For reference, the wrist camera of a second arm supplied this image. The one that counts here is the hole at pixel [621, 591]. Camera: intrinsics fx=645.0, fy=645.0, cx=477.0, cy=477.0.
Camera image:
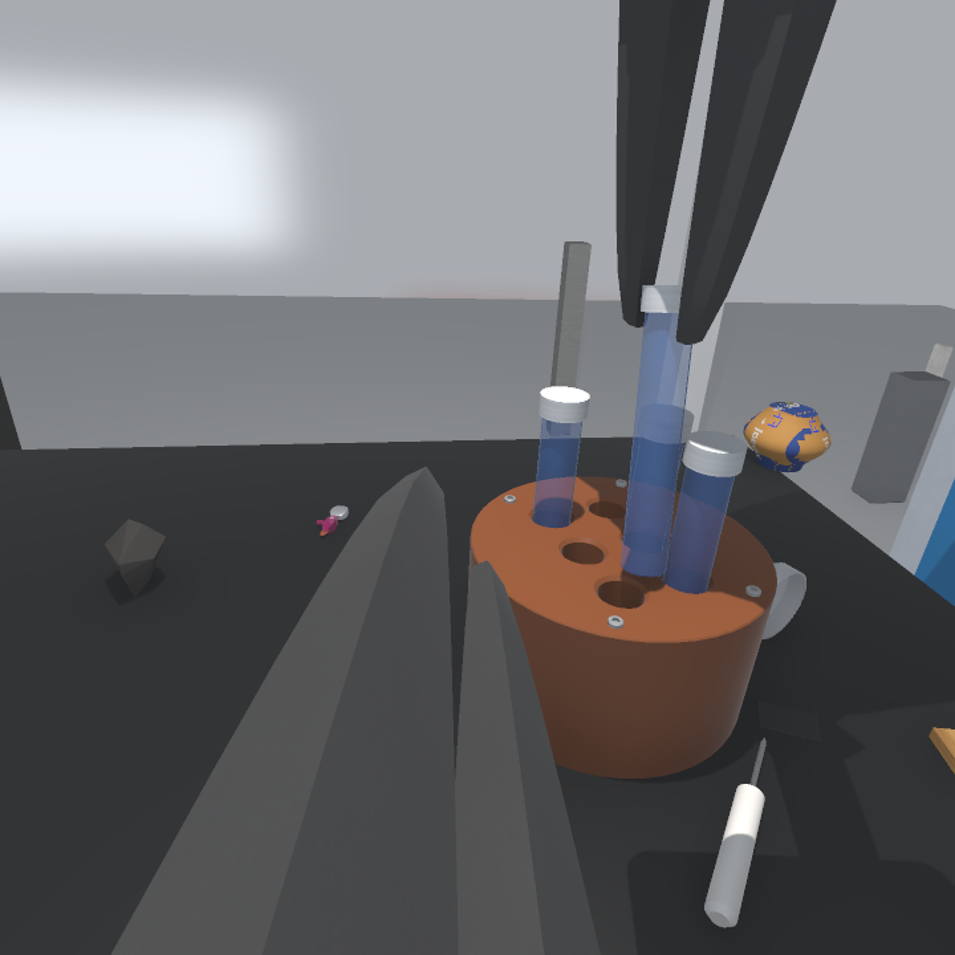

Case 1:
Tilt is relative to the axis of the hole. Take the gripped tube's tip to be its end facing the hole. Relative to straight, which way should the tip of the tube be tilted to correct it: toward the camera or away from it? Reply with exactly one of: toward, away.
away
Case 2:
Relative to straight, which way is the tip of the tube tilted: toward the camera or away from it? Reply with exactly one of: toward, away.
toward
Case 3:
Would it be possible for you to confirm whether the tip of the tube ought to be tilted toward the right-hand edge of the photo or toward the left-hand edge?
It ought to be tilted toward the left-hand edge.
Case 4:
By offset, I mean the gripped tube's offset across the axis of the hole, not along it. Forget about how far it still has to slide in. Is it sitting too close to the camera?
No
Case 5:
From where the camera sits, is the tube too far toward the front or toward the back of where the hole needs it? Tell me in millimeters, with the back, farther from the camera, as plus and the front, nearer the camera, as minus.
+11.1 mm
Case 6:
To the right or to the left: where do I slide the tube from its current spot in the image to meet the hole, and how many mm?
To the left, 6.7 mm
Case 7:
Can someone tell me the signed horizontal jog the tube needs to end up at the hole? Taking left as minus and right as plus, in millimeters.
-6.7 mm
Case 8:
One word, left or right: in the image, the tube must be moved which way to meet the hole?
left
